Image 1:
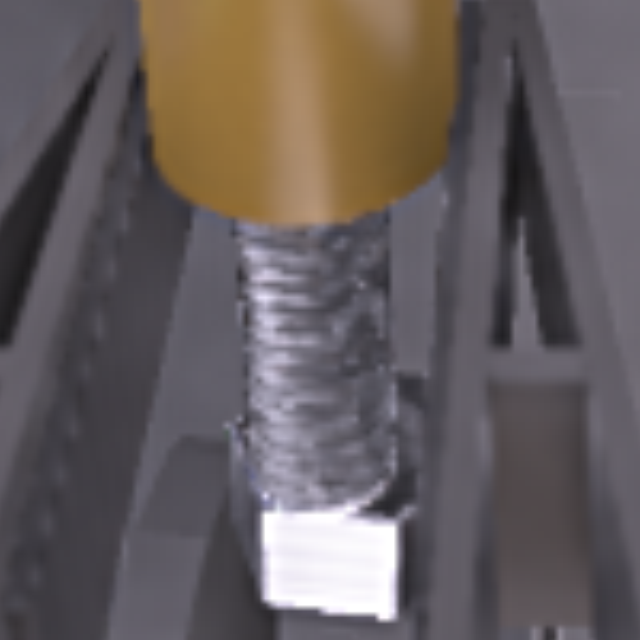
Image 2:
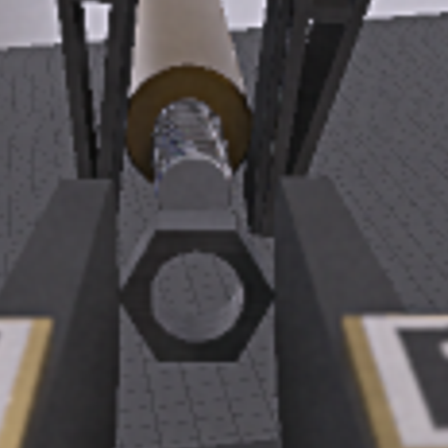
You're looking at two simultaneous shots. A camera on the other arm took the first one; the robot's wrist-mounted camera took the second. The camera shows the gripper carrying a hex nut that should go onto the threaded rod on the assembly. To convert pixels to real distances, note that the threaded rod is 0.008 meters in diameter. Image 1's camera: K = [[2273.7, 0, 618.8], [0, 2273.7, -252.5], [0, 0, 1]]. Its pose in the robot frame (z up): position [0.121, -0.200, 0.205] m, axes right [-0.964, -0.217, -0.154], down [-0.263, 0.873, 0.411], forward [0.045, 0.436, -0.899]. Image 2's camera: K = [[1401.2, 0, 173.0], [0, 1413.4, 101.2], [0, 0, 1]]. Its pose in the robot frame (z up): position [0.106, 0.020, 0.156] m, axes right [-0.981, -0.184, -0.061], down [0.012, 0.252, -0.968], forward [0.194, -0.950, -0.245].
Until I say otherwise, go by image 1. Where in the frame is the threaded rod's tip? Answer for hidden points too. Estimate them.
[324, 468]
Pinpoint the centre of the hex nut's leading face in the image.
[354, 437]
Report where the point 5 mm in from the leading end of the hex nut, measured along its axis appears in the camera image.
[354, 506]
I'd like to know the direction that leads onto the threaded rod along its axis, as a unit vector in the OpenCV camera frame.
[0.02, -0.90, -0.43]
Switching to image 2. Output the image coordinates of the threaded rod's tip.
[193, 192]
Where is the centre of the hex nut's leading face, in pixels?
[196, 272]
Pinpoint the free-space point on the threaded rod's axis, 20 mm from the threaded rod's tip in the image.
[201, 268]
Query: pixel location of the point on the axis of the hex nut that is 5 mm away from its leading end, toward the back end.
[196, 290]
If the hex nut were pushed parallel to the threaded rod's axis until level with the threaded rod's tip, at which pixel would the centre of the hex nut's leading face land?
[194, 257]
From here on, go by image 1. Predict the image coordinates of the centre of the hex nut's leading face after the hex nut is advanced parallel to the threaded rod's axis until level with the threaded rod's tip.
[352, 383]
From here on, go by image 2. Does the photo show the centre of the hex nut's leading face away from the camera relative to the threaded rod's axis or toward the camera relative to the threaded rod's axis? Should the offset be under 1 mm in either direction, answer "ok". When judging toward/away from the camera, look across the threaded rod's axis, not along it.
Away
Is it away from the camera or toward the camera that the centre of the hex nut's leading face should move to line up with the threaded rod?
Toward
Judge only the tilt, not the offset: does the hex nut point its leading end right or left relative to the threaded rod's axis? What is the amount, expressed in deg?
1.5° right
